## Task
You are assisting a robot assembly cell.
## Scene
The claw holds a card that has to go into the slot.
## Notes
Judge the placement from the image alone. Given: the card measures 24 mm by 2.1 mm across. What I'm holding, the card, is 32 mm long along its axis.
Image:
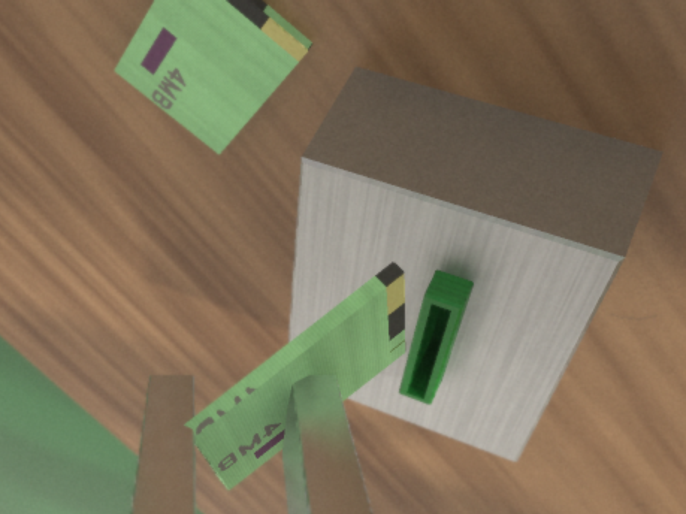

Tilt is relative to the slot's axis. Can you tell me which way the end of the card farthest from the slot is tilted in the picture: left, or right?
Left

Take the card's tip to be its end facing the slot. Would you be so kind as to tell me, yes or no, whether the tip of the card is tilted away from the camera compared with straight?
No

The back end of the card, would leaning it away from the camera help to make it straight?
No

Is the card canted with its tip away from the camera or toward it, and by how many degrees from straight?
Tip toward the camera, 19°

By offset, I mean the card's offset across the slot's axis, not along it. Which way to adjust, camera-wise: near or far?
Far.

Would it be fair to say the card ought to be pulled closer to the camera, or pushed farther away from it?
pushed

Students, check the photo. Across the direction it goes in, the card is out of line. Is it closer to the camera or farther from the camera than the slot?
Closer
